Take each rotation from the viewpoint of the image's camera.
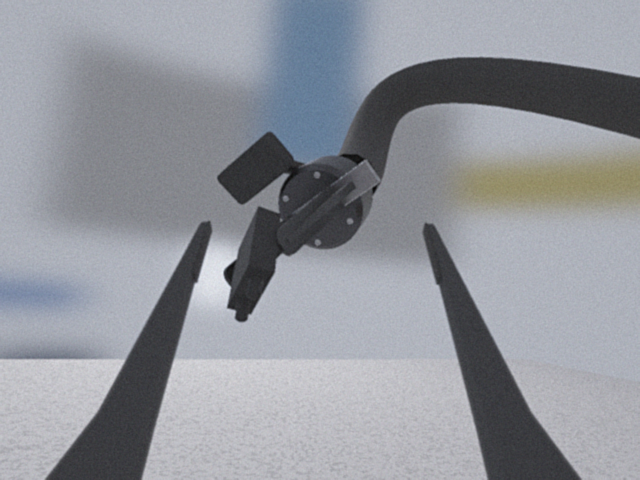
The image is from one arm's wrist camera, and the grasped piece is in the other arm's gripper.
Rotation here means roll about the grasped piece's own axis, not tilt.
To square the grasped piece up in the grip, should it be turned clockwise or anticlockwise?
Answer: clockwise
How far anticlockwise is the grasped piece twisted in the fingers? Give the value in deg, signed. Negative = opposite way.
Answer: 23.7
